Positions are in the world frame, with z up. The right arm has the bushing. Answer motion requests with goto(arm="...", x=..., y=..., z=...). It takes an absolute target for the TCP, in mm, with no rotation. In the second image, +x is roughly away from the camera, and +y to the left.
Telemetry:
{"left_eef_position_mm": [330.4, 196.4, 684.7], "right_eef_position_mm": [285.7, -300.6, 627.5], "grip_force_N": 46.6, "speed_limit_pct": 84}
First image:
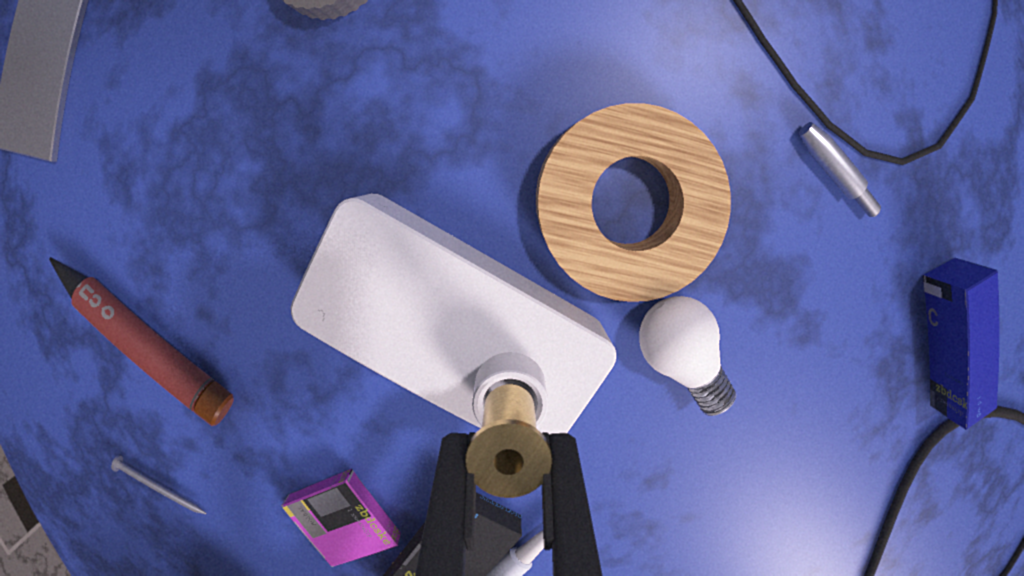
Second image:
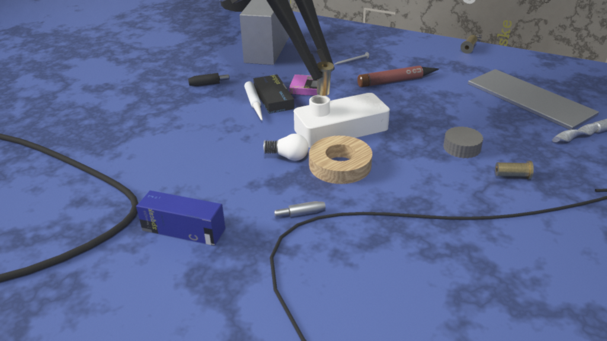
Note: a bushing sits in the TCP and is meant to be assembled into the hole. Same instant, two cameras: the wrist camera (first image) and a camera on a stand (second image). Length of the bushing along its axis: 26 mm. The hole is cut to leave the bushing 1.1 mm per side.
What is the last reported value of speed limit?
84%
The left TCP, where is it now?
[330.4, 196.4, 684.7]
